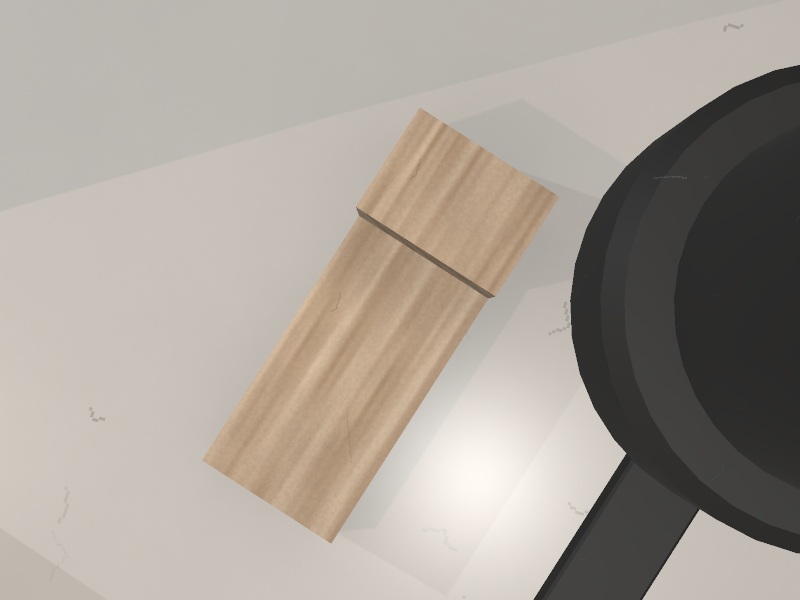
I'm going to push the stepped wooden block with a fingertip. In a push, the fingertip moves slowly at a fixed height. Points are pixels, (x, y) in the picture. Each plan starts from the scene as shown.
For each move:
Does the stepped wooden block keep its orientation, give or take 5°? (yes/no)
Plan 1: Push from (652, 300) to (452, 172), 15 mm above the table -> no
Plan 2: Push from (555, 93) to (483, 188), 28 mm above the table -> yes
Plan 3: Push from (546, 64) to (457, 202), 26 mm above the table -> yes
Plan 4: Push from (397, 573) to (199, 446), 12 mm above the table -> no
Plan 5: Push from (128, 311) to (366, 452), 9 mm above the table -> no
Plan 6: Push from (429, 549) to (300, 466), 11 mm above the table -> no
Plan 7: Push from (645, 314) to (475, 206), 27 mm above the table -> no
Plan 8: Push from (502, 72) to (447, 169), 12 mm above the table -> yes
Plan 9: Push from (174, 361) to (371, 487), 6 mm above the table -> no
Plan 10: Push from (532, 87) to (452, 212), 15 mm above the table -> yes
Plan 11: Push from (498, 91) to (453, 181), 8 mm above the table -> yes
